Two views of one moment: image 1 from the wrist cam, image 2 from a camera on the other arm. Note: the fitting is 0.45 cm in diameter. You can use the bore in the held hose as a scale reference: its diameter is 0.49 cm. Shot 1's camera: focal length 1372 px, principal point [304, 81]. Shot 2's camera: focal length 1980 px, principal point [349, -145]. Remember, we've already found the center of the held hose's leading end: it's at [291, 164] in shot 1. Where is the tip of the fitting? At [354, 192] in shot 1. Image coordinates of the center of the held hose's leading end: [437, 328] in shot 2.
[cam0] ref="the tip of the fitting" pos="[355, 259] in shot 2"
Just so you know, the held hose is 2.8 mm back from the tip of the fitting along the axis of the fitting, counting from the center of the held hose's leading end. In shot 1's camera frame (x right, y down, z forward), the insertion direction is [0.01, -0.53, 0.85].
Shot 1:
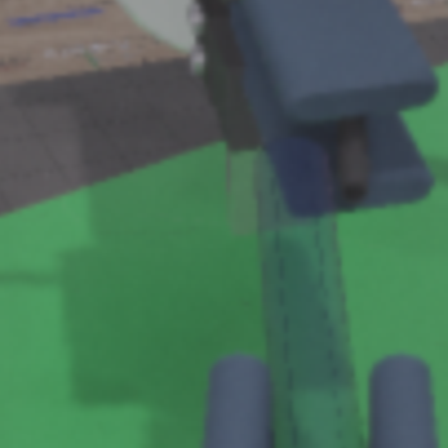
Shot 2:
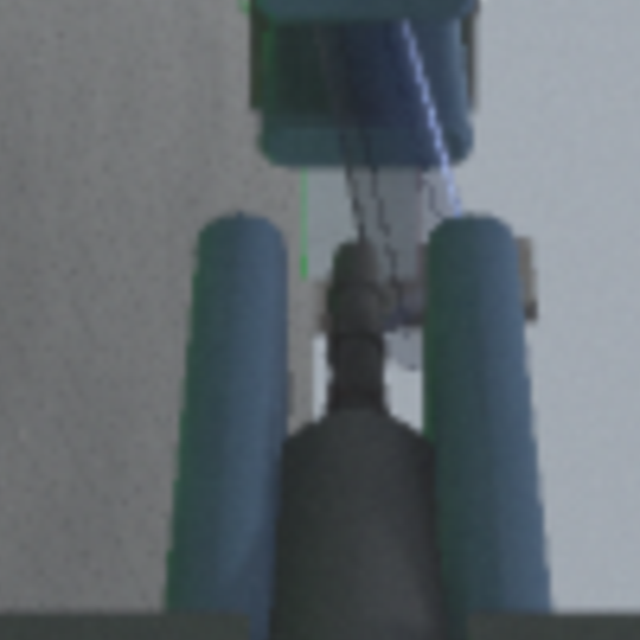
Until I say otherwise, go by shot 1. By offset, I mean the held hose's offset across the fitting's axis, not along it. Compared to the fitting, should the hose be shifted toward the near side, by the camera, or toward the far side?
Toward the far side, 6.6 mm.

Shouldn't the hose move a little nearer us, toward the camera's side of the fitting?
No

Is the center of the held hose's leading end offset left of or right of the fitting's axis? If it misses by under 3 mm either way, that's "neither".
Left

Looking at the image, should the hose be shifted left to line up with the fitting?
No

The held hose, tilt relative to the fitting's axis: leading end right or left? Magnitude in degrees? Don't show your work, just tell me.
4 deg left

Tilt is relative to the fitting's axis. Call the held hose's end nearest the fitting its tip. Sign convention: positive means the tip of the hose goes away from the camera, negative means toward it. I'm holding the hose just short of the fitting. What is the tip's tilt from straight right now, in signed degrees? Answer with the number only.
-7
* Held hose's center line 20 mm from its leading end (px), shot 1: [302, 281]
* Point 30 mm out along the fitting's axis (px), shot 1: [361, 354]
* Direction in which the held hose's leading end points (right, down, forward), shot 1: [-0.07, -0.62, 0.78]
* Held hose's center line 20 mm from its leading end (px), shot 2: [401, 187]
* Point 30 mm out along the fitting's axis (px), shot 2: [354, 82]
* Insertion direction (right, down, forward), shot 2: [0.00, 0.34, -0.94]
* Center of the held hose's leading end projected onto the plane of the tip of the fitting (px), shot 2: [438, 349]
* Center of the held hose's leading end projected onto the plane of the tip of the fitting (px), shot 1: [291, 151]

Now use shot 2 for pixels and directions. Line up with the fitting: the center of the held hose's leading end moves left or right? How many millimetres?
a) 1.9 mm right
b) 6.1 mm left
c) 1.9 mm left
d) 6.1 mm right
b
